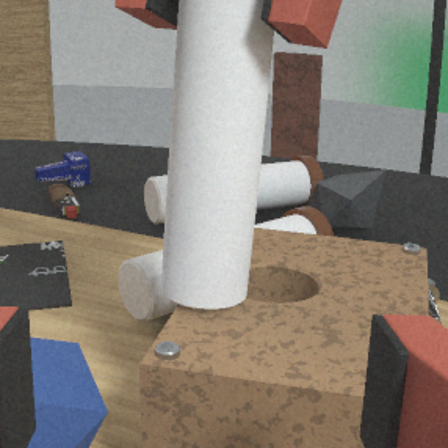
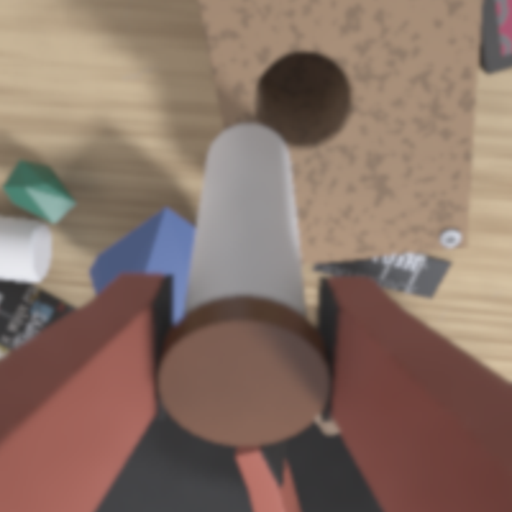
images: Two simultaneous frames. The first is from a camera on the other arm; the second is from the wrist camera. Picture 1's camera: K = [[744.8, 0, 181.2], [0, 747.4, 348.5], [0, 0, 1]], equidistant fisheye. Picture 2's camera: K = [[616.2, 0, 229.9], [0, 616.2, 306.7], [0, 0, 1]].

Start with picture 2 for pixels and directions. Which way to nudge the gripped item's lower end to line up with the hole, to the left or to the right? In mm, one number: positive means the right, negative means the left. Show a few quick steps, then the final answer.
Tip at (248, 163), hole at (302, 101)
Gap along the axis ≈ 0.9 mm
Pushed straight in, it lands at (248, 161)
Its miss has a component of 49.0 px to the left
Scale that way ≈ 3.51 px/mm
Offset = 49.0 / 3.51 = 14.0 mm
Final answer: 14.0
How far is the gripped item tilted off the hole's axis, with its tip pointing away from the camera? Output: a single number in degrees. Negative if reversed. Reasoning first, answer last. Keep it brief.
Tip at (248, 163)
50 mm back along its center line: (246, 251)
If it were straight, that would be at (234, 260)
The difference has a component of 8.9 px nearer to the camera
At about 3.58 px/mm, that's 8.9 / 3.58 = 2.5 mm
Its back end leans asin(2.5 / 50) = 3° that way, so its tip points further from the camera
Final answer: 3
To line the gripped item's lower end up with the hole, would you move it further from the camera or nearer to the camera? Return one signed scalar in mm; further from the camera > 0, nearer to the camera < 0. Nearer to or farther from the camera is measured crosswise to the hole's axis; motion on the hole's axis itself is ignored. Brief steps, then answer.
Picture 2: tip at (248, 163), hole at (302, 101)
Picture 1: tip at (203, 293), hole at (274, 281)
Let g be the gap along the axis, d the offset away from picture 2's camera, and s the offset to the right in picture 2
s ≈ -14.0 mm
In picture 2 it looks 16.4 mm out along the axis: 0.35 g + 0.93 d + 0.1 s = 16.4
In picture 1 it looks -4.4 mm out along the axis: 0.91 g - 0.39 d - 0.14 s = -4.4
Solving: g = 1.0 mm, d = 18.7 mm
Final answer: -18.7
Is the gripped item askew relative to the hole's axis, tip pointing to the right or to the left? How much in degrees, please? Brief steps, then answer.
Tip at (248, 163)
50 mm back along its center line: (246, 251)
If it were straight, that would be at (234, 260)
The difference has a component of 11.3 px to the right
At about 4.33 px/mm, that's 11.3 / 4.33 = 2.6 mm
Its back end leans asin(2.6 / 50) = 3° that way, so its tip points to the left
Final answer: left, 3°
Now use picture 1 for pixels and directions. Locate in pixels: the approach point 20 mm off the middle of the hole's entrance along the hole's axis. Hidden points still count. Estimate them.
(277, 217)
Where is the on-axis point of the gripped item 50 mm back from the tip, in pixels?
(218, 117)
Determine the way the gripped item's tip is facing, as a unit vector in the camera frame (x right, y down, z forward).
[-0.07, 0.88, 0.48]
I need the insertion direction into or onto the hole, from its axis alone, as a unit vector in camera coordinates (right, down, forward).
[0.00, 0.87, 0.49]
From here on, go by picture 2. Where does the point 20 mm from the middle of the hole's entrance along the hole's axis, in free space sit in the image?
(302, 131)
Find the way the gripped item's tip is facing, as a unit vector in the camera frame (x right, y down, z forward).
[0.03, -0.59, 0.80]
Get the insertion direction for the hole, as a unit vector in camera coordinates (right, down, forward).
[0.09, -0.63, 0.77]
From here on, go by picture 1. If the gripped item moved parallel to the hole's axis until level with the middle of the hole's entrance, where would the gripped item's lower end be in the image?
(203, 296)
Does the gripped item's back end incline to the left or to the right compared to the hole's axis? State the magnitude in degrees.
right, 4°
